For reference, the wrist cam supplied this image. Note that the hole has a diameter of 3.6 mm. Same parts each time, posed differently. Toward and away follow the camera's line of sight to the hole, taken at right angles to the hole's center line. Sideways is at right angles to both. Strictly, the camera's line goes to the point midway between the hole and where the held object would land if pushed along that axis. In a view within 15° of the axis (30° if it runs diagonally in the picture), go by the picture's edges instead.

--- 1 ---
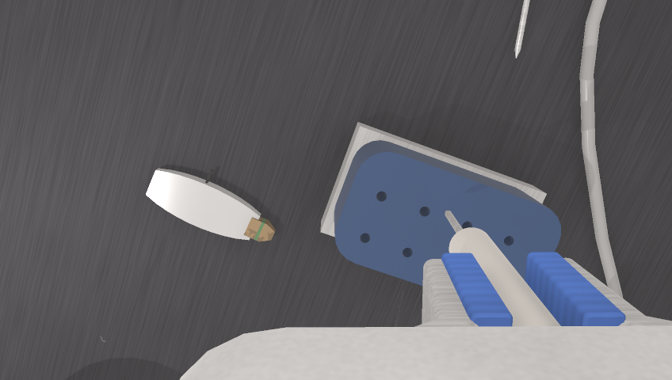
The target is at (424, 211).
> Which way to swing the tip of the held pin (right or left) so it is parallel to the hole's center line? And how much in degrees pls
Left, 2°
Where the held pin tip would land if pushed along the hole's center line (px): (439, 202)
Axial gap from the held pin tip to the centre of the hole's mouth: 10.8 mm

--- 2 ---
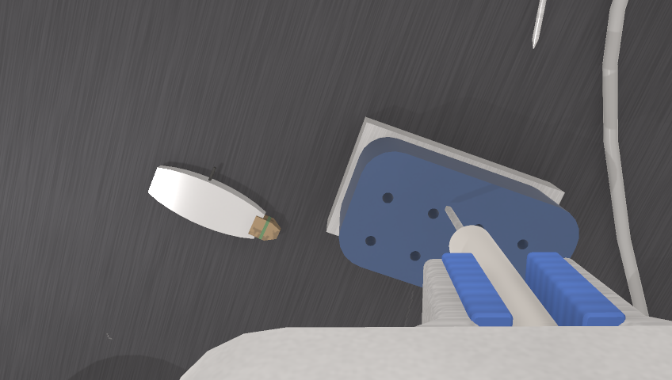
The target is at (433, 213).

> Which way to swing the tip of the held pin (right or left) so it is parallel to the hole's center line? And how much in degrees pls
0°
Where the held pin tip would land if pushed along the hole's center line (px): (445, 204)
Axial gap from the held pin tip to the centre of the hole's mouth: 2.2 mm

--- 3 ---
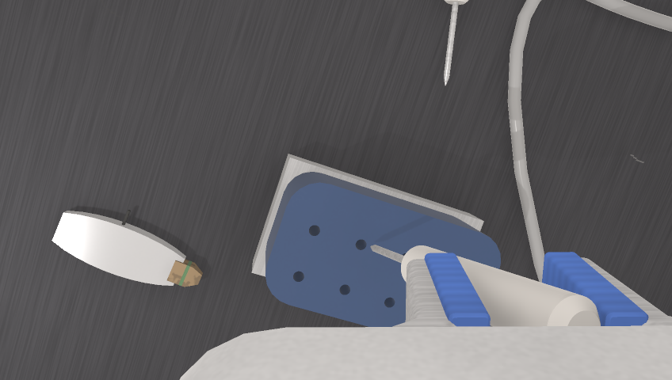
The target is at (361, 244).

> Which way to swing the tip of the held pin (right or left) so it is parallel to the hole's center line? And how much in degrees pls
Right, 11°
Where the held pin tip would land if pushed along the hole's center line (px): (369, 244)
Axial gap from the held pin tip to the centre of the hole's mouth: 2.3 mm

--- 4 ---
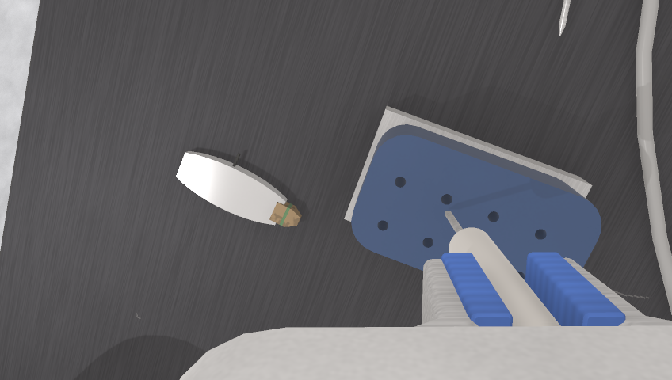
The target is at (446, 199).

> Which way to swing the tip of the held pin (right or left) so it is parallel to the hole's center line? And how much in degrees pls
Right, 6°
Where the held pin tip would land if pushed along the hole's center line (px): (446, 209)
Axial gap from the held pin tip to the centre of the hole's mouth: 1.2 mm
